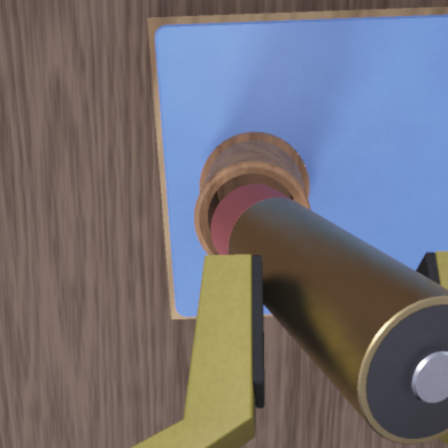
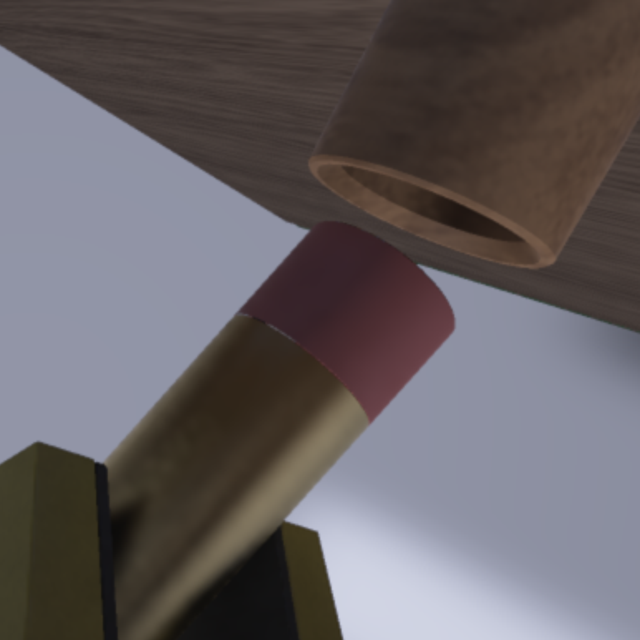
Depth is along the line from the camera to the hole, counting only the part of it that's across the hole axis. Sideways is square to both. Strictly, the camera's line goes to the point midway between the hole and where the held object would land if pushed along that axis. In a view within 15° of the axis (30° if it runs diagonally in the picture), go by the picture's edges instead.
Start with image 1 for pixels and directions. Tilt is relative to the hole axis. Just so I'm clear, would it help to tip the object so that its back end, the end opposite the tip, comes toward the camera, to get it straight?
No
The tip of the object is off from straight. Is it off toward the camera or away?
away
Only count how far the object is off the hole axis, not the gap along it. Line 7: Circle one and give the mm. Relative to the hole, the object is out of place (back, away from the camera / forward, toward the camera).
Forward, toward the camera, 1 mm
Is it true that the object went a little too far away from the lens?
No
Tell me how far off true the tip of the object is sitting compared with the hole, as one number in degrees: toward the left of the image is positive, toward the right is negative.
19°
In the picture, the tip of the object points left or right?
left
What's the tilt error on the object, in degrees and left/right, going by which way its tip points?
19° left
